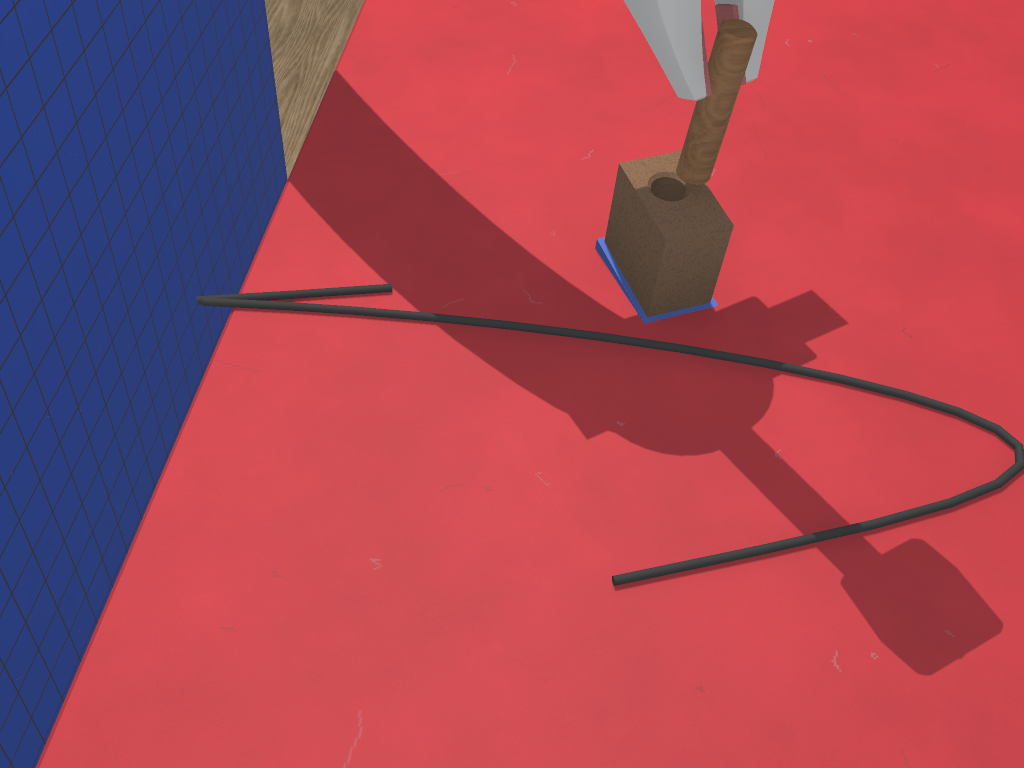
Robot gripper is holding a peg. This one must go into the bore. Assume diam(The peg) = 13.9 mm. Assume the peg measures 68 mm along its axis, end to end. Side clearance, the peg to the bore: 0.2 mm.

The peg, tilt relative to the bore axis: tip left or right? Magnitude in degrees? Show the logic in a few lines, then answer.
Tip at [692, 175]
50 mm back along its center line: [725, 70]
If it were straight, that would be at [718, 71]
The difference has a component of 6.3 px right
At about 2.77 px/mm, that's 6.3 / 2.77 = 2.3 mm
Its back end leans asin(2.3 / 50) = 3° that way, so its tip points left
Answer: 3° left
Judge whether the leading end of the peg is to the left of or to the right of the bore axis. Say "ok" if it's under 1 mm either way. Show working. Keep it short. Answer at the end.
Tip at [692, 175], bore at [669, 186]
Gap along the axis ≈ 5.5 mm
Pushed straight in, it lands at [689, 185]
Its miss has a component of 20.1 px right
Scale that way ≈ 2.51 px/mm
Offset = 20.1 / 2.51 = 8.0 mm
Answer: Right
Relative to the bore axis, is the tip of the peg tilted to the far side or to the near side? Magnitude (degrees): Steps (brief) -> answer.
If it were straight, the peg would be seen about 50° from end-on
It's seen about 52° from end-on
Its back end leans 52 - 50 = 2° to the far side, so its tip points to the near side
Answer: 2° to the near side
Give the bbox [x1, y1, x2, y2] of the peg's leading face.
[678, 165, 706, 185]
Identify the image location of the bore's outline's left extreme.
[651, 182]
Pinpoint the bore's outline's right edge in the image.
[686, 190]
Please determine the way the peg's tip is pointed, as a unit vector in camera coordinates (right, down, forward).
[-0.12, 0.63, 0.77]
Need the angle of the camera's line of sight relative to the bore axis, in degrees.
49
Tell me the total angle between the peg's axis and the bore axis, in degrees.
3
